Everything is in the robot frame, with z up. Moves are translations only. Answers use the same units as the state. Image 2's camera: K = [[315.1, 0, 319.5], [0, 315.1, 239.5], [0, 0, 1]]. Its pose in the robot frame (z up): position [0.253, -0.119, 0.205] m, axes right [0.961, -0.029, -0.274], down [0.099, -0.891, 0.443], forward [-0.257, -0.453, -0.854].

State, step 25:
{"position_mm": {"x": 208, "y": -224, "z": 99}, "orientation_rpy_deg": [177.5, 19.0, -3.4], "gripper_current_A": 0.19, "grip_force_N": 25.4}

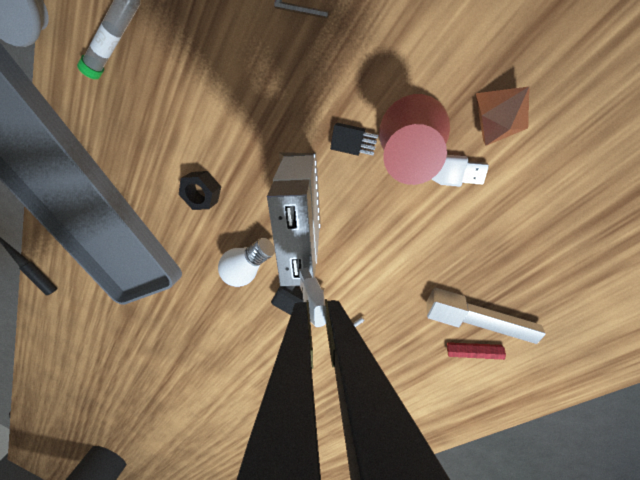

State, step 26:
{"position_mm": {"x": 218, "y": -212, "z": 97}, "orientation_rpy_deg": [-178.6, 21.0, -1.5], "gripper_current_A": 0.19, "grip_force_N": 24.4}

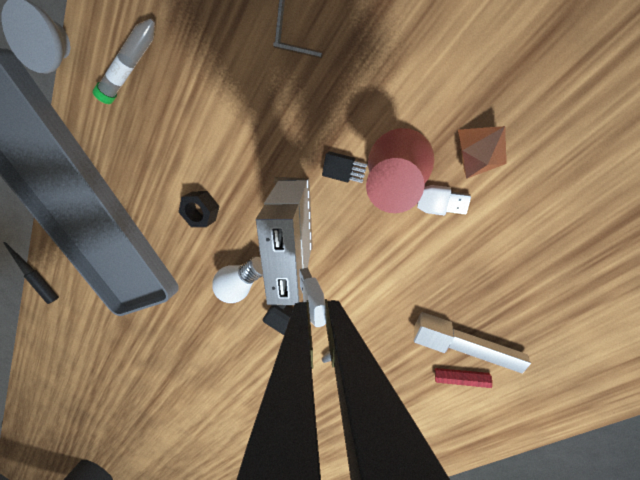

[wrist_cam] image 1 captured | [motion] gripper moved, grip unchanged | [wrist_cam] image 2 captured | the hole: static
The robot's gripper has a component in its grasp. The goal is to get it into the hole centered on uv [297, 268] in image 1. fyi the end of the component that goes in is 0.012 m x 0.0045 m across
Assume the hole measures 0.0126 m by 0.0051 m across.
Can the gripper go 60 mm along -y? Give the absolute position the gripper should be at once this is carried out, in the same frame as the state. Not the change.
{"x": 218, "y": -272, "z": 97}
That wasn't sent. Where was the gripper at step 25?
{"x": 208, "y": -224, "z": 99}
